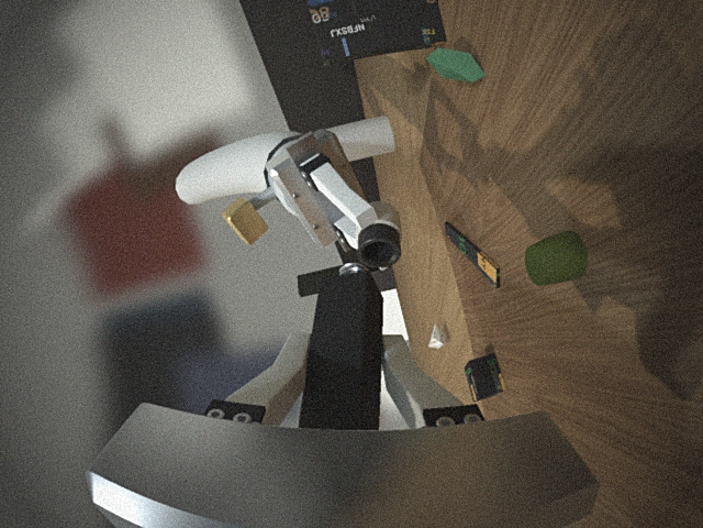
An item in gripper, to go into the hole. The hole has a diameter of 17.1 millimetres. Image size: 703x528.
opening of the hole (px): (379, 254)
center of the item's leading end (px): (354, 271)
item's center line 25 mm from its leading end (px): (350, 313)
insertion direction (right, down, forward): [0.03, -0.76, 0.65]
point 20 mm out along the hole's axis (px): (380, 282)
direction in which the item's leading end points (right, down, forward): [0.07, -0.76, 0.65]
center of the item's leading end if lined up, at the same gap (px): (380, 278)
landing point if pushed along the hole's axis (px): (355, 248)
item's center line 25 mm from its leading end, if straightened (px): (353, 313)
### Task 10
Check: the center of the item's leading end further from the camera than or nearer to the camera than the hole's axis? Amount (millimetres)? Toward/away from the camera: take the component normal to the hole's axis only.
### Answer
nearer, 5.4 mm
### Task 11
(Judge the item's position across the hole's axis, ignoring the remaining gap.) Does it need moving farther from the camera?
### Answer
Yes.
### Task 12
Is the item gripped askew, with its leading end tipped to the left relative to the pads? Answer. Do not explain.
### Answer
no
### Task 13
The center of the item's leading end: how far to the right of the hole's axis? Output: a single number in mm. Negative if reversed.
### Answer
-13.7
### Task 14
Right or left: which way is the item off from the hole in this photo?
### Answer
It's off to the left.
